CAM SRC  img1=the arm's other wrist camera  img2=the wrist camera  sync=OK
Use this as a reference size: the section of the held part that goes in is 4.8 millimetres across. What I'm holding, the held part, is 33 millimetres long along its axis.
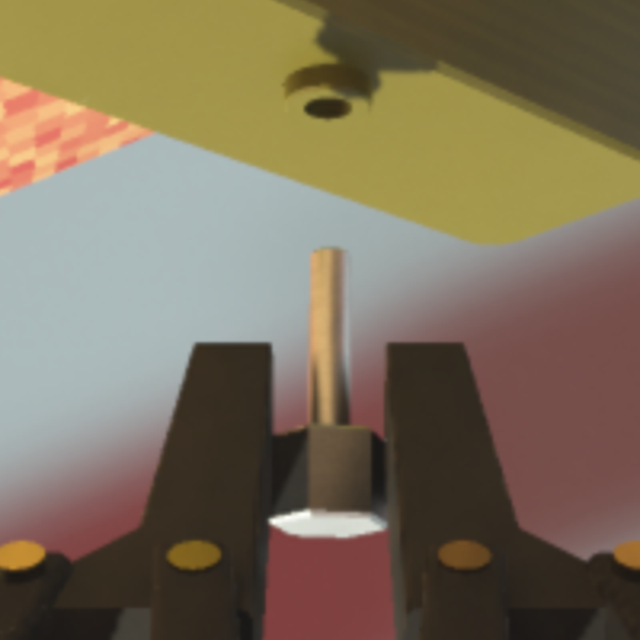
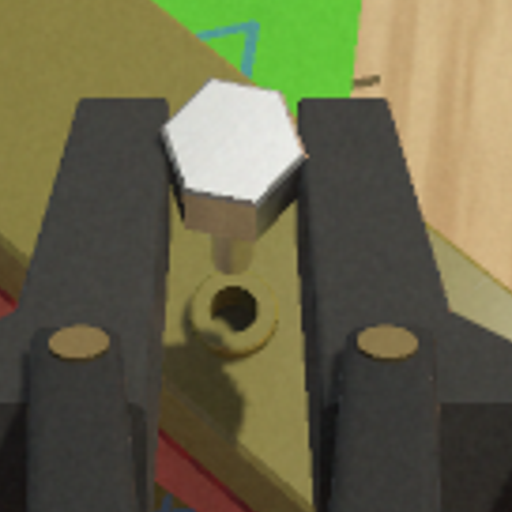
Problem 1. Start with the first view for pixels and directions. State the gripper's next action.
It's lined up and straight, so slide it straight in.

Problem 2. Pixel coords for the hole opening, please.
[328, 108]

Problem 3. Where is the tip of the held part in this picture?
[330, 253]

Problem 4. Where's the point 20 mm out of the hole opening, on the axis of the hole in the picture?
[328, 264]

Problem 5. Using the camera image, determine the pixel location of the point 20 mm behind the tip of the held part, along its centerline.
[329, 416]

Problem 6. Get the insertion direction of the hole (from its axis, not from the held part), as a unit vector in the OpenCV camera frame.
[0.00, -0.97, 0.23]

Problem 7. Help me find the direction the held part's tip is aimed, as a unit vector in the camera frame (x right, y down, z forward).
[0.00, -0.97, 0.24]

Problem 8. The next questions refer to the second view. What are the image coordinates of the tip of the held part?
[231, 256]

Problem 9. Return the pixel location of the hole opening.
[234, 309]

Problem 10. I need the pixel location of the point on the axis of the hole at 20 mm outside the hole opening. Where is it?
[234, 253]

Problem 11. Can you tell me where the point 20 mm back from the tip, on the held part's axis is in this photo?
[232, 190]

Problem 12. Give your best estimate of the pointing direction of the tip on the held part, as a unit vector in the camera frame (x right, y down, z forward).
[0.00, 0.35, 0.94]

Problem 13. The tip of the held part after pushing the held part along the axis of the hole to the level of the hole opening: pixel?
[231, 307]

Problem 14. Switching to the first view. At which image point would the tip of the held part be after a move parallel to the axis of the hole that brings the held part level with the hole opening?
[330, 109]

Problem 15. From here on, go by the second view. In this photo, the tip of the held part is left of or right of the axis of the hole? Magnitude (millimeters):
0.2 mm left

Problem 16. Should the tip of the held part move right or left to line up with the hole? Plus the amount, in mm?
0.2 mm right
